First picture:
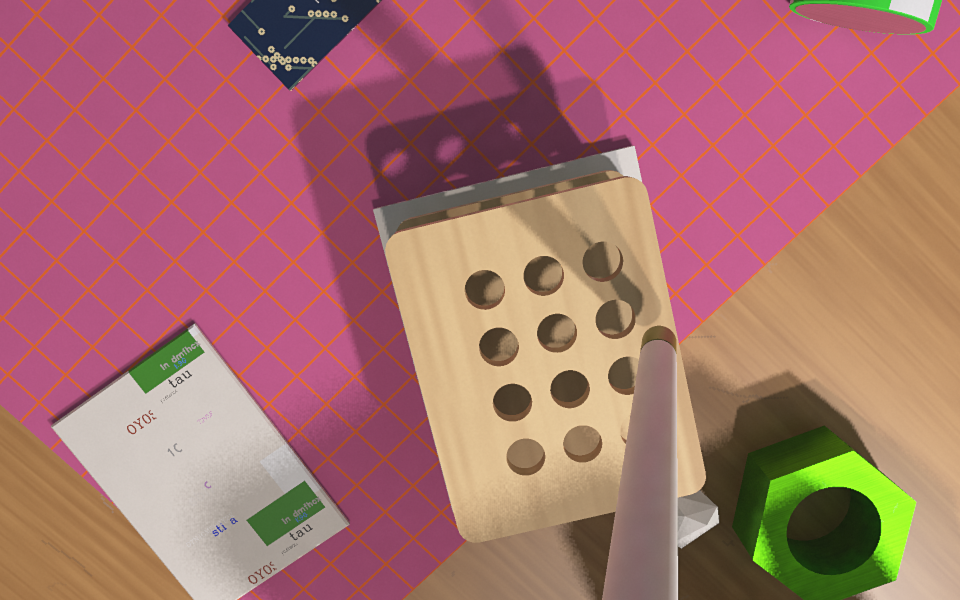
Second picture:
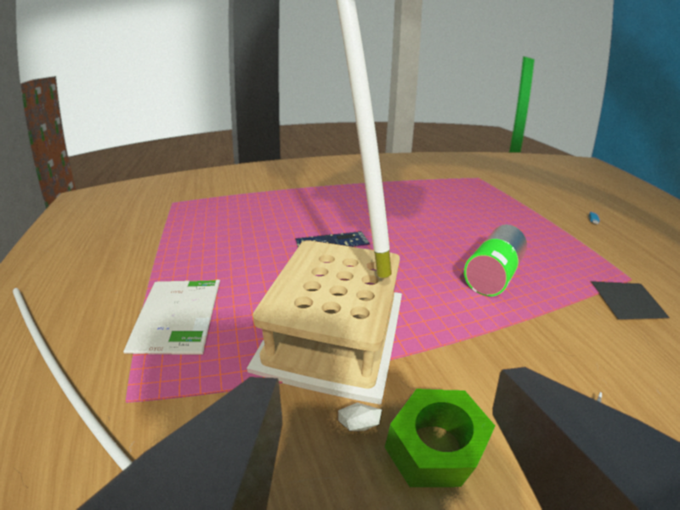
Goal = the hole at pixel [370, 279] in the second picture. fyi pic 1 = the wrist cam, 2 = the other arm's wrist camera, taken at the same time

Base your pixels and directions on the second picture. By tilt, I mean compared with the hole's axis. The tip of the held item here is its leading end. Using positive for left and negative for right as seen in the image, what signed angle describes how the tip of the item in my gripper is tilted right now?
-11.3°
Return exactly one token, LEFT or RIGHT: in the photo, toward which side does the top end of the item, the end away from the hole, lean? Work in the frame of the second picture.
LEFT
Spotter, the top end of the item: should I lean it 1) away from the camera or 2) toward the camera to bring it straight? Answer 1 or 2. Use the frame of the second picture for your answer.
2
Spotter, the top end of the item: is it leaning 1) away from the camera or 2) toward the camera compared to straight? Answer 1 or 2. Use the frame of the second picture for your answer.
1
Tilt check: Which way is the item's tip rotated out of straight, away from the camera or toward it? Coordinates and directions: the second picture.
The tip is rotated 4.0° toward the camera.
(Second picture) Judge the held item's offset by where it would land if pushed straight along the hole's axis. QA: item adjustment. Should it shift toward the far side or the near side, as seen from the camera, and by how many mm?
Far side, 6.0 mm
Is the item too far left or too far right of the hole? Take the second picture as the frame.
right
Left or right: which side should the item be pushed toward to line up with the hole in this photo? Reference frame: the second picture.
left
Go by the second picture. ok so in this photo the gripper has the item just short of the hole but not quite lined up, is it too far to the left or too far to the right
too far to the right
